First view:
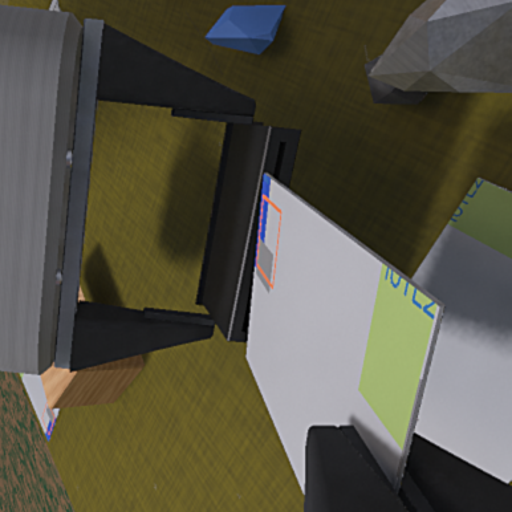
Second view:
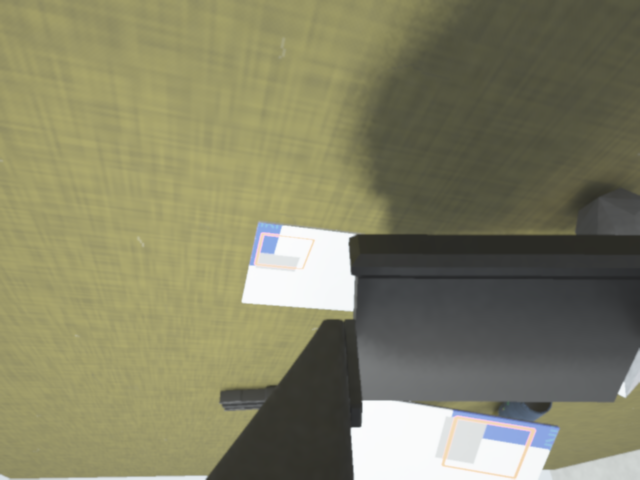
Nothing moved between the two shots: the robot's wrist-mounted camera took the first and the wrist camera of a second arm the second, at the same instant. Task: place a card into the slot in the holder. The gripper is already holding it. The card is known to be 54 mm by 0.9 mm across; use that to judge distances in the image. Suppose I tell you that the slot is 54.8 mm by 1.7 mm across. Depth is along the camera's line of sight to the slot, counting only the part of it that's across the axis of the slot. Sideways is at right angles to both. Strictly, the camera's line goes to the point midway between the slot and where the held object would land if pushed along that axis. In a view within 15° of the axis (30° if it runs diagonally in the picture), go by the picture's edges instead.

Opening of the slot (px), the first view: (262, 242)
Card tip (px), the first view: (255, 271)
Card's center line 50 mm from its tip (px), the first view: (312, 359)
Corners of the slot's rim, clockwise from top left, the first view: (279, 143), (285, 144), (247, 330), (241, 329)
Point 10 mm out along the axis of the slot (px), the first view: (274, 250)
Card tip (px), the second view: (446, 408)
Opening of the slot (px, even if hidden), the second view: (476, 387)
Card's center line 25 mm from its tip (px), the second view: (428, 475)
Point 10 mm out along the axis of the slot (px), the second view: (470, 415)
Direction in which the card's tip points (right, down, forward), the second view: [0.08, -0.91, -0.41]
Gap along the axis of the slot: 5 mm
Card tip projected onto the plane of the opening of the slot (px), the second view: (449, 394)
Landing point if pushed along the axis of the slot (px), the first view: (250, 266)
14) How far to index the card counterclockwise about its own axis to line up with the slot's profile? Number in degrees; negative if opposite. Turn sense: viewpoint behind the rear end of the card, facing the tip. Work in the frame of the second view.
-7
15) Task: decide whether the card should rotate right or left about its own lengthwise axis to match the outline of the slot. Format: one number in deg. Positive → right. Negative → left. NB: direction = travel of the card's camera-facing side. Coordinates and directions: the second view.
7
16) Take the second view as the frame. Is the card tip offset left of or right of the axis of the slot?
Left
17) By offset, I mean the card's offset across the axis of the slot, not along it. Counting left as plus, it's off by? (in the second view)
6 mm
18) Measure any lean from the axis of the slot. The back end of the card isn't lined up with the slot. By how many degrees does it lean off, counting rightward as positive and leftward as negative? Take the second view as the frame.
-3°
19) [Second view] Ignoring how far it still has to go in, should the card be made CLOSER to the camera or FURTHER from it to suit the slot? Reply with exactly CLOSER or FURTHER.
FURTHER
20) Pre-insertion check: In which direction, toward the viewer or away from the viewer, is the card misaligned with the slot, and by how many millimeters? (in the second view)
Toward the viewer, 5 mm
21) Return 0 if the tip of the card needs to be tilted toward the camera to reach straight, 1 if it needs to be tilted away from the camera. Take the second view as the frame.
0
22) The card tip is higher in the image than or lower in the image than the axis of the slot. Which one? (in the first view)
Lower
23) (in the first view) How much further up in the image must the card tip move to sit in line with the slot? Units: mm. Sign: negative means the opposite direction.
7
